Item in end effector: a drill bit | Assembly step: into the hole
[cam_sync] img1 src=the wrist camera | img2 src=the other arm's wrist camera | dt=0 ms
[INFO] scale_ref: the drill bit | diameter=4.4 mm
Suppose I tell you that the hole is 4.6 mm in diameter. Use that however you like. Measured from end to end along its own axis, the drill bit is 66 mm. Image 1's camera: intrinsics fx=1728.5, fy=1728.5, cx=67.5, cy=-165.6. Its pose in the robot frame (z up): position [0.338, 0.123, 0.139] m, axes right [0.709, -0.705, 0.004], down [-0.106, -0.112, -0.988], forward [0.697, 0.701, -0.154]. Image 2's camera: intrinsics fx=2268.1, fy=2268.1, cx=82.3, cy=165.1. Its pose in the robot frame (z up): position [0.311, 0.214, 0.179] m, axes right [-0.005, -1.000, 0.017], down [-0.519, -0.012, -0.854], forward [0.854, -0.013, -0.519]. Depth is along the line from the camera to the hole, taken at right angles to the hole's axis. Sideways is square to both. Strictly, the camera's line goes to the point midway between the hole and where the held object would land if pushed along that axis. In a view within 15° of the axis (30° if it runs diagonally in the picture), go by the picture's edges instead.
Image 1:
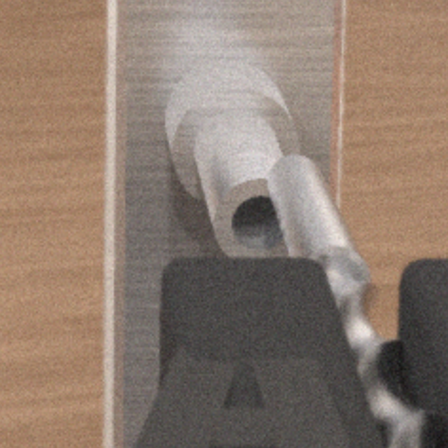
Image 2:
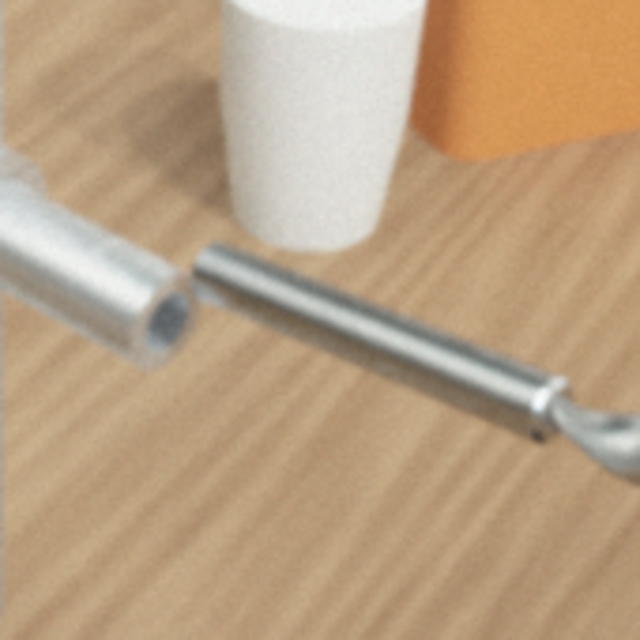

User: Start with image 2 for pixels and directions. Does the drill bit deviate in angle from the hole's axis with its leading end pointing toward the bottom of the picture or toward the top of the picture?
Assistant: Down
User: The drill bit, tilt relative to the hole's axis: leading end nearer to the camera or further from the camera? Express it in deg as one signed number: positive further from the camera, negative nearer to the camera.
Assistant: 8
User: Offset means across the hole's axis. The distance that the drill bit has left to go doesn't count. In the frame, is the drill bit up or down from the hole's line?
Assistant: It's up from the line in the frame.
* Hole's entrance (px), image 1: (260, 223)
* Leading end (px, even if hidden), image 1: (294, 181)
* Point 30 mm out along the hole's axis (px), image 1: (320, 403)
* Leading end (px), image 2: (208, 269)
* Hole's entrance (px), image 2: (167, 322)
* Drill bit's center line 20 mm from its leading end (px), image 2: (433, 362)
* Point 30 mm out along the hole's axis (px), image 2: (525, 518)
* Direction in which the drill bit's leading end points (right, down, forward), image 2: [-0.68, -0.26, 0.69]
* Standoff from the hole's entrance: 1 mm
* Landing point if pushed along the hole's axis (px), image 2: (192, 260)
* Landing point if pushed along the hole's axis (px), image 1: (291, 174)
